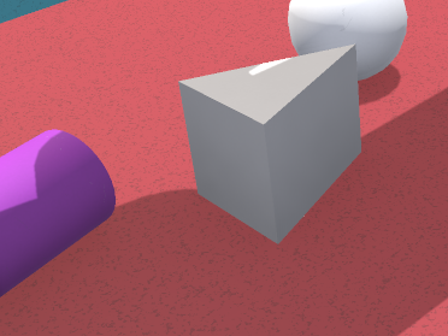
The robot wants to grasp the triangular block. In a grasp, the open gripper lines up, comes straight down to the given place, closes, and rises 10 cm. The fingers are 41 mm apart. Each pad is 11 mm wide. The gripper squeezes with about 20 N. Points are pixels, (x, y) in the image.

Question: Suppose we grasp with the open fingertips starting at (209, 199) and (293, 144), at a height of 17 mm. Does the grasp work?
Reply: No.
